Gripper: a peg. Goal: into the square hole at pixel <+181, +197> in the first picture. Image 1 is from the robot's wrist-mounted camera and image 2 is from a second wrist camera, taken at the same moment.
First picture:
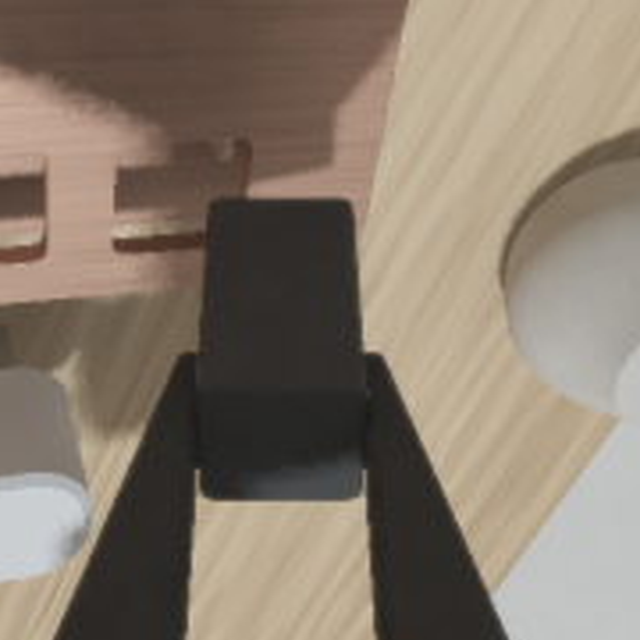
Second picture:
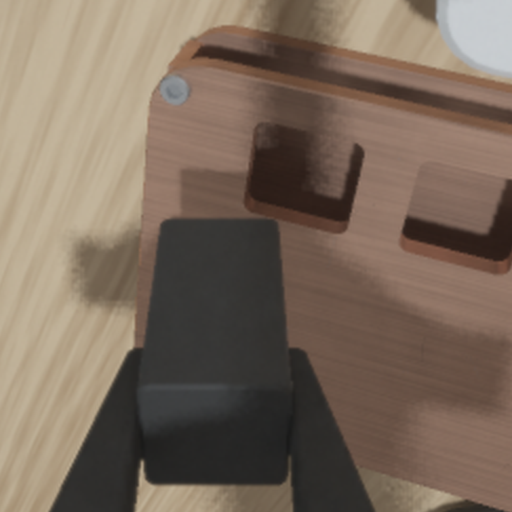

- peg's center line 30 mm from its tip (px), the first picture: (280, 406)
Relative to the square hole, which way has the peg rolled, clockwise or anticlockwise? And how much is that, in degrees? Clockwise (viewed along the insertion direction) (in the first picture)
anticlockwise, 7 deg
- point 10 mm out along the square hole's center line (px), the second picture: (291, 207)
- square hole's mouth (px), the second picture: (301, 179)
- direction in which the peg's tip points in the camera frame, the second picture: [0.00, -0.51, 0.86]
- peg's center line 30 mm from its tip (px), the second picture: (216, 400)
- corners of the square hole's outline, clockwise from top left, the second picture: (255, 119), (367, 145), (345, 236), (242, 210)
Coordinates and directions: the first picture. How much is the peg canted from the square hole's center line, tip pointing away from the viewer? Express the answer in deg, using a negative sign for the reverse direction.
5
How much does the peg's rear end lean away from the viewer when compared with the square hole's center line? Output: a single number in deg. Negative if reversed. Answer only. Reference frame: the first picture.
-5
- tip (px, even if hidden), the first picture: (280, 253)
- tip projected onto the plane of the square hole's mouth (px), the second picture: (252, 194)
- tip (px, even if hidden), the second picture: (219, 263)
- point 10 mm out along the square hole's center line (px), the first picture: (195, 237)
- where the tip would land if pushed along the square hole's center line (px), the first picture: (242, 160)
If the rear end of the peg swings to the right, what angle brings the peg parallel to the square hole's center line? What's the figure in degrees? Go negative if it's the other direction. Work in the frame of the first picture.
14
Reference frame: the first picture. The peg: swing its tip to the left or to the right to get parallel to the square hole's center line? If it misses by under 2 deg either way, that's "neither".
left
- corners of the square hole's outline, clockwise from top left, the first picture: (116, 145), (254, 137), (241, 245), (111, 256)
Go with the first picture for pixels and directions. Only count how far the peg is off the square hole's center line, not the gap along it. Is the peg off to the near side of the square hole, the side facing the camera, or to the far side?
near
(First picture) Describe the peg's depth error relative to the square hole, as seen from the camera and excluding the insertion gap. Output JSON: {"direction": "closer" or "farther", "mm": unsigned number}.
{"direction": "closer", "mm": 3}
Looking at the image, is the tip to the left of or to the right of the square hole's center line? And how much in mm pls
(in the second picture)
left, 8 mm
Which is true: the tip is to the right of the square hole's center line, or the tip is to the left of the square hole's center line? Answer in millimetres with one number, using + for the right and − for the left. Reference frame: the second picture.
-8
